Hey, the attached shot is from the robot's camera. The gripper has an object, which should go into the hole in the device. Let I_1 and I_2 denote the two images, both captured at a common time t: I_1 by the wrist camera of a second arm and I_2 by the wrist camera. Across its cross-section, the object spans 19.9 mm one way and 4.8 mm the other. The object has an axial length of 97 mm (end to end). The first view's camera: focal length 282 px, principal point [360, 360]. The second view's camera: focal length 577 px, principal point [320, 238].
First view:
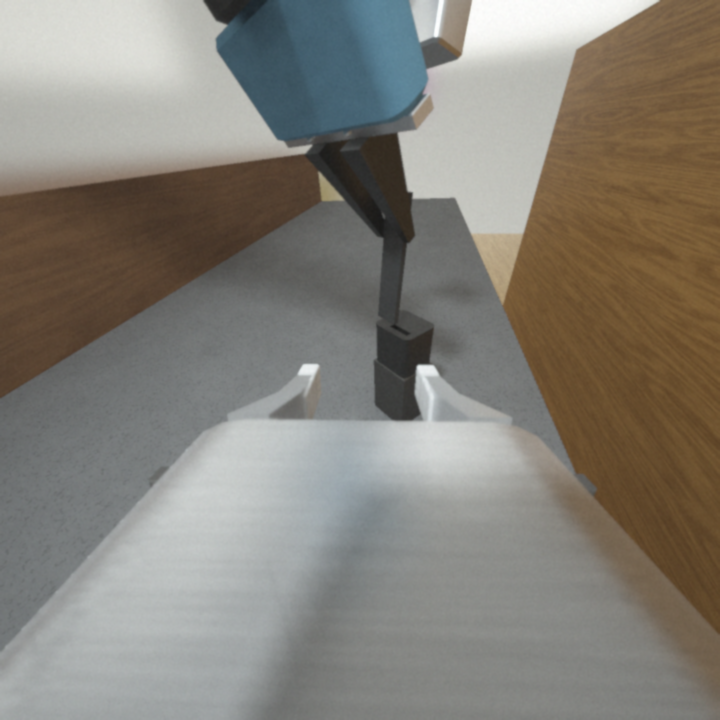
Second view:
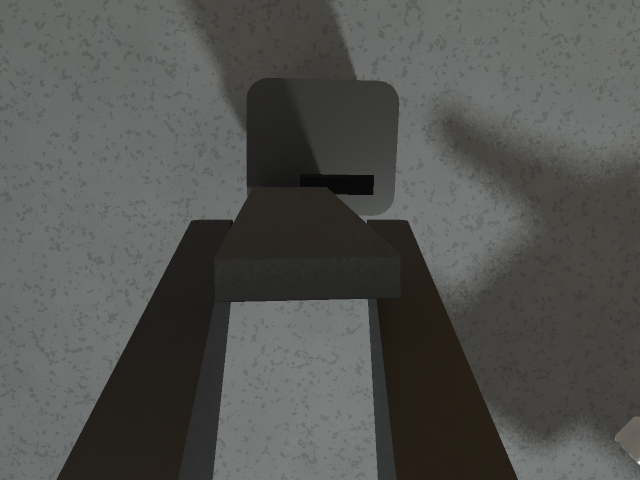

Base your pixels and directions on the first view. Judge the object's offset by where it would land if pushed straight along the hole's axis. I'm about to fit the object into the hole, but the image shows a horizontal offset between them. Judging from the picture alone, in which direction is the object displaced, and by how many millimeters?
Left, 11 mm.
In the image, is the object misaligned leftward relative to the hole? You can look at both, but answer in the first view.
Yes
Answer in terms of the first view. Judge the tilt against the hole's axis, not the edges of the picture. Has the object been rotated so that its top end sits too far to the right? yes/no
yes
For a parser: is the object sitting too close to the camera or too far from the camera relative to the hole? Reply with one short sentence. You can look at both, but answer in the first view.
It is too far from the camera.
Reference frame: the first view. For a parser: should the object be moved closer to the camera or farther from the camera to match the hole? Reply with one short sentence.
It should be moved closer to the camera.
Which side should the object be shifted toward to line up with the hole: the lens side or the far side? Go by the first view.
the lens side
